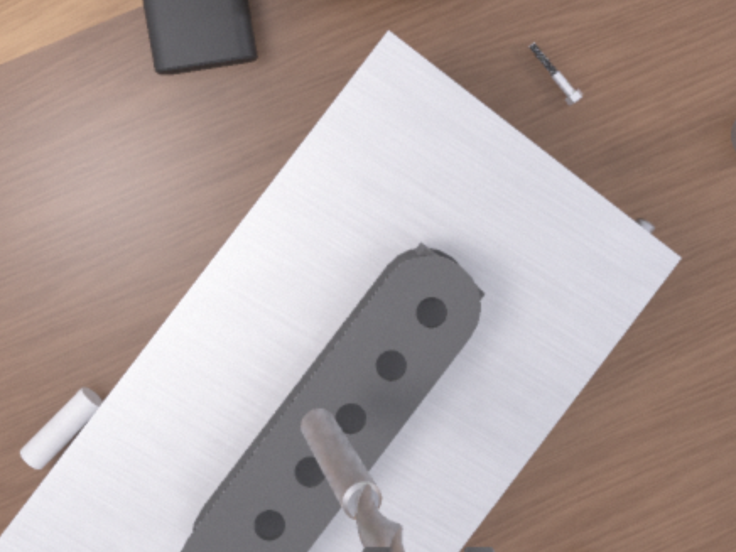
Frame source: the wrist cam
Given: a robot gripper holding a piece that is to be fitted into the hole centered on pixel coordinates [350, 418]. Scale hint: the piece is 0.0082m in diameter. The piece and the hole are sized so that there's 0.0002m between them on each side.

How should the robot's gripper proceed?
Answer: Tilt the piece's rear end 15° to the left and 7° toward the top of the picture, pivoting on its leading end. Move the piece 7.7 mm to the right and 6.7 mm toward the bottom of the picture. Then guide it straight in.

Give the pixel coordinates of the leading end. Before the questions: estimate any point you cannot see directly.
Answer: [316, 423]

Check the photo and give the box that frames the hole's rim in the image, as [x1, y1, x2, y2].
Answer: [335, 403, 366, 434]

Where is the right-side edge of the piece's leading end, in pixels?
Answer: [330, 422]

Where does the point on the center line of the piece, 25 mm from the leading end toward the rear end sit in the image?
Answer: [341, 465]

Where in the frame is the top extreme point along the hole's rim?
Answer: [350, 403]

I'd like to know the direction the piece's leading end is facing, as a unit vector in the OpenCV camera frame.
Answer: [-0.31, -0.15, 0.94]

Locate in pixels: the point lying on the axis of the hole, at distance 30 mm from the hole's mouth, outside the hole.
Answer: [349, 450]

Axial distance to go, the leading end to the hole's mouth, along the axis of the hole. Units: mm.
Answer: Hard to tell when looking along the axis: roughly 20 to 49 mm. A side view would settle it.

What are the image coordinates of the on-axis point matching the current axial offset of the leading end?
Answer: [349, 450]

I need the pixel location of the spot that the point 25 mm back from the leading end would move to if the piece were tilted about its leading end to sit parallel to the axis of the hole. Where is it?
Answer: [311, 453]
